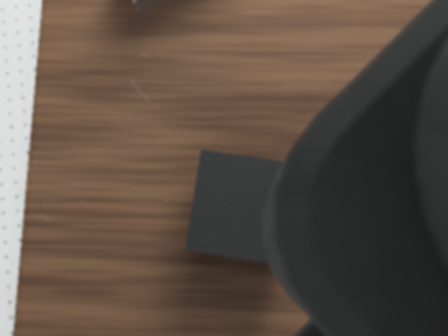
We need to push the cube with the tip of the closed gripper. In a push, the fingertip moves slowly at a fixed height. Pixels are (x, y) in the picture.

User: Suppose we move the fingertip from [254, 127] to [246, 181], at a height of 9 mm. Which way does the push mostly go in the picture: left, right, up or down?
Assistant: down

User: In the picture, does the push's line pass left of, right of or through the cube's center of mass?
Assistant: Through it

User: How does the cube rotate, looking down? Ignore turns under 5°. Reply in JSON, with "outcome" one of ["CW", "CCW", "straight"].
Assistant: {"outcome": "straight"}
